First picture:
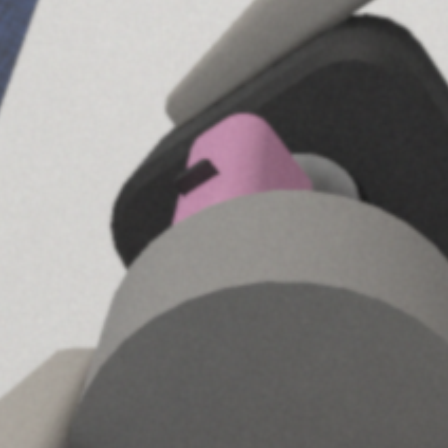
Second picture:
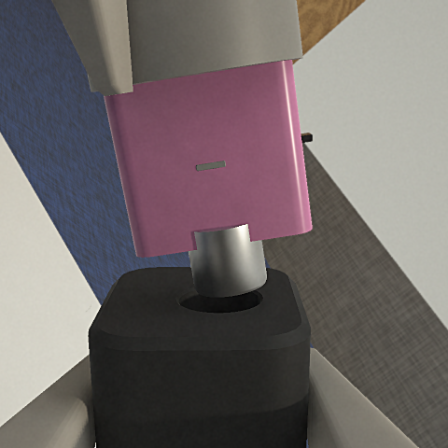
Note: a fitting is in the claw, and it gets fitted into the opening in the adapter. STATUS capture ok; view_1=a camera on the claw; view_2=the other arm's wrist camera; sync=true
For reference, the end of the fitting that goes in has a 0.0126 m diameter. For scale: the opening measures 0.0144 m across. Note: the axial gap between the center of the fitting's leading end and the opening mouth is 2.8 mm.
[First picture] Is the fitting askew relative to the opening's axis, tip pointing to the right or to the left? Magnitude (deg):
7 deg left
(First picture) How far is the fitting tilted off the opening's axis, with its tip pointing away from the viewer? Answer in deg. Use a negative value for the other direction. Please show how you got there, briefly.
Tip at (302, 205)
30 mm back along its center line: (294, 338)
If it were straight, that would be at (268, 298)
The difference has a component of 30.5 px away from the viewer
At about 10.42 px/mm, that's 30.5 / 10.42 = 2.9 mm
Its back end leans asin(2.9 / 30) = 6° that way, so its tip points toward the viewer
=> -6
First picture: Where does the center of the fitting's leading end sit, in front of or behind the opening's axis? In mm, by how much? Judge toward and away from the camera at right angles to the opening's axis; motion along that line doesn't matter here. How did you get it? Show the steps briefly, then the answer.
The first picture: tip at (302, 205), opening at (304, 220)
The second picture: tip at (231, 285), opening at (219, 297)
Let g be the gap along the axis, d the offset away from the first picture's camera, and s the offset to the right in the first picture
s ≈ -0.7 mm
In the first picture it looks -1.5 mm out along the axis: 0.3 g + 0.95 d + 0.01 s = -1.5
In the second picture it looks 2.2 mm out along the axis: 0.94 g + 0.27 d - 0.19 s = 2.2
Solving: g = 2.9 mm, d = -2.5 mm
=> 2.5 mm in front
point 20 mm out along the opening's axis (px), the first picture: (283, 279)
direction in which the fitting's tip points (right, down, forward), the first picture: [-0.02, -0.41, 0.91]
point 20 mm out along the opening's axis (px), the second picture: (218, 184)
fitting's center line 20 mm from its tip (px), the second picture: (212, 170)
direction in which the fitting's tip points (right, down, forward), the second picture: [0.15, 0.94, 0.29]
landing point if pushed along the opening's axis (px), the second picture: (231, 300)
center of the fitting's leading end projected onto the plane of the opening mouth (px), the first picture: (305, 198)
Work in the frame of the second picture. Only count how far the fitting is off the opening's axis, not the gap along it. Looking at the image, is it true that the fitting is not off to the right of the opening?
No
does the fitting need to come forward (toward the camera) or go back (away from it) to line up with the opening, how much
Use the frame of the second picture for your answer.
back, 1.5 mm
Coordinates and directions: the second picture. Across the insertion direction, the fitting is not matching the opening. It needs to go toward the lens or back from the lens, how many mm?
Back from the lens, 1.5 mm.
